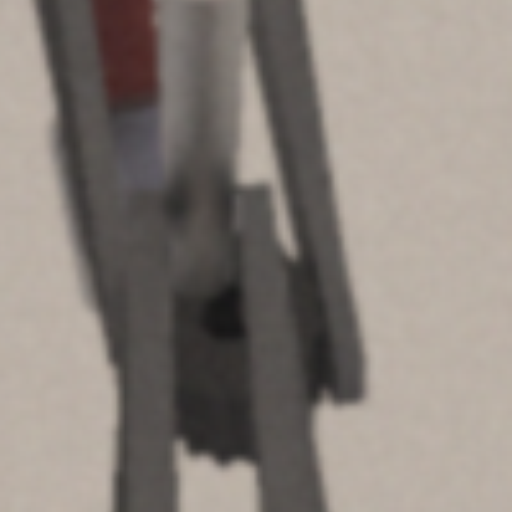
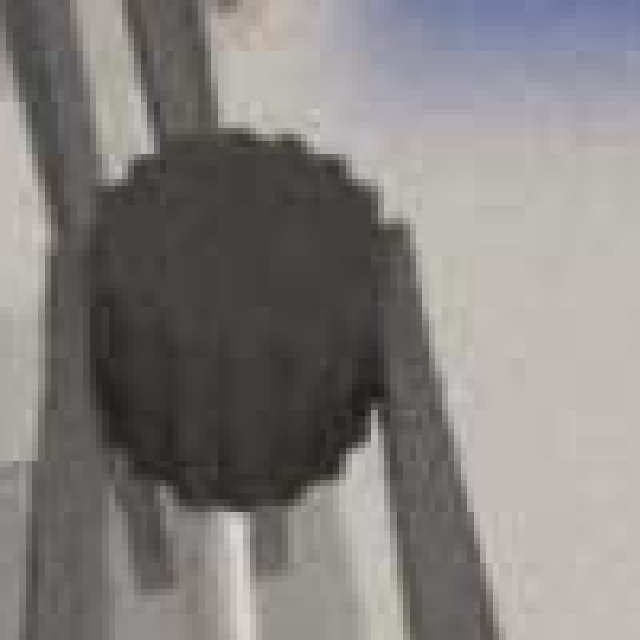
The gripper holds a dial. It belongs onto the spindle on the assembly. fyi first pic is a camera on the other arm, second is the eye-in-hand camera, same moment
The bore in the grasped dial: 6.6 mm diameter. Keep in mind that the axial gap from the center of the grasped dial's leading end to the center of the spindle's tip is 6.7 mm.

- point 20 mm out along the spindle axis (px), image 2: [188, 323]
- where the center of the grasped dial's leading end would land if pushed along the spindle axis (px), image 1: [230, 286]
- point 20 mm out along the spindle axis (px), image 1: [198, 343]
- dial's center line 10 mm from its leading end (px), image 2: [238, 303]
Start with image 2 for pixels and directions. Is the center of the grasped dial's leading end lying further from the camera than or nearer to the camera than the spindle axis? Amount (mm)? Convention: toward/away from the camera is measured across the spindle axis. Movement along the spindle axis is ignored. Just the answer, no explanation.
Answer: further, 2.1 mm
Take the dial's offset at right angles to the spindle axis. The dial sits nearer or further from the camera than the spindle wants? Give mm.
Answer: Further, 2.1 mm.
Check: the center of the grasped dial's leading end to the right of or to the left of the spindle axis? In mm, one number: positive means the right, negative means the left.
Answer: 2.8
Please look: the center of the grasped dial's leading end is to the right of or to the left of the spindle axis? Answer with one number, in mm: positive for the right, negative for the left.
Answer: 2.8
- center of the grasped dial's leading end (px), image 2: [236, 399]
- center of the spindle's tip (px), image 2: [203, 475]
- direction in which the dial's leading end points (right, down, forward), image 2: [-0.02, 0.68, 0.74]
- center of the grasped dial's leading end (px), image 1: [229, 312]
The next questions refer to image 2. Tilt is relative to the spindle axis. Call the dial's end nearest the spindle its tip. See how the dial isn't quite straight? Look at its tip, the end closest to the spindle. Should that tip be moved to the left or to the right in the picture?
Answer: Right
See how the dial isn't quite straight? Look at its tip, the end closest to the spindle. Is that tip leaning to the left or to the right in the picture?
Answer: Left
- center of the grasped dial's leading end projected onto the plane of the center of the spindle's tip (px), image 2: [239, 446]
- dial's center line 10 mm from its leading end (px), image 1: [234, 357]
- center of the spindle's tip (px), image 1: [199, 270]
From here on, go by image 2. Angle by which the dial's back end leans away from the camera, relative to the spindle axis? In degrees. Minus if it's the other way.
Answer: 8
